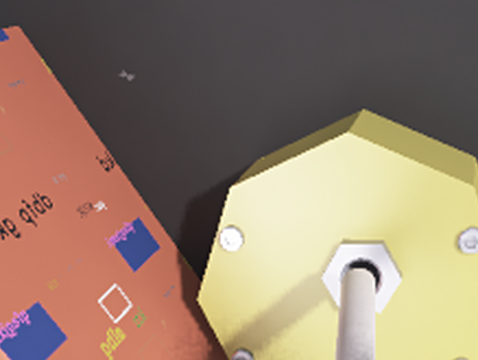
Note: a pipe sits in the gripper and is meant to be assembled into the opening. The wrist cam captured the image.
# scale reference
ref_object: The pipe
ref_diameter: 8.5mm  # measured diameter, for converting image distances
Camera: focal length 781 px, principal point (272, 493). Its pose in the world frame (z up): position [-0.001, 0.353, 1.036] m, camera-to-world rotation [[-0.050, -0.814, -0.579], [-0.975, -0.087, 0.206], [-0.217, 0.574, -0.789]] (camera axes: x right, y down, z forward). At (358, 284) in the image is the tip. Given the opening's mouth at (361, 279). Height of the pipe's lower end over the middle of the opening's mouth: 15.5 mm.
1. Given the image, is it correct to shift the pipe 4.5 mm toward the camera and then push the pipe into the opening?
No. That move goes the wrong way. Tilt the pipe's tail end 7 degrees left, pivoting on its tip. Move the pipe 4.5 mm away from the camera. Then push it straight in.
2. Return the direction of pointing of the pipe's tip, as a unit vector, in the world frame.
[0.05, 0.11, -0.99]
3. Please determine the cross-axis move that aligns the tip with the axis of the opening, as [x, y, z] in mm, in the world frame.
[-4.4, 1.1, 0.0]
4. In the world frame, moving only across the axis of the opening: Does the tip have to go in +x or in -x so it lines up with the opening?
-x
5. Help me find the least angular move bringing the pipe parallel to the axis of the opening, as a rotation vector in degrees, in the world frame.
[-7, 3, 0]
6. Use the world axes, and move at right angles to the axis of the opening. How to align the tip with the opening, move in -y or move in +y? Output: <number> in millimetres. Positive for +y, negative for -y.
1.1
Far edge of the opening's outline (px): (355, 295)
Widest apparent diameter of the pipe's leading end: 34 px
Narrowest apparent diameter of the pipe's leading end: 32 px
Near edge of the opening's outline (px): (367, 262)
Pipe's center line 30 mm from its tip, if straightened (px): (340, 334)
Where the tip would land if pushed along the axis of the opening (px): (365, 263)
